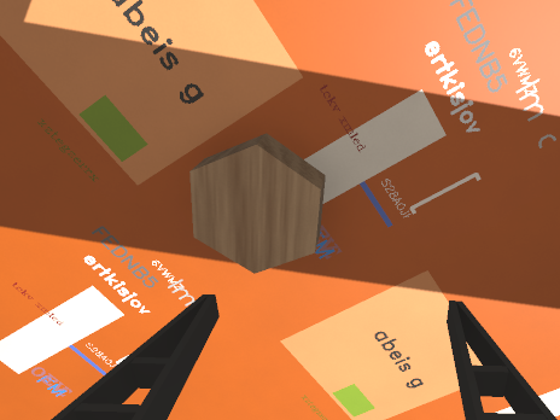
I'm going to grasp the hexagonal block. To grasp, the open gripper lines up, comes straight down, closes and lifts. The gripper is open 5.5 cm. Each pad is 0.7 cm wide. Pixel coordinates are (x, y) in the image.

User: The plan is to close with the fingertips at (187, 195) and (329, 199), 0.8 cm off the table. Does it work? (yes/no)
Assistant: yes
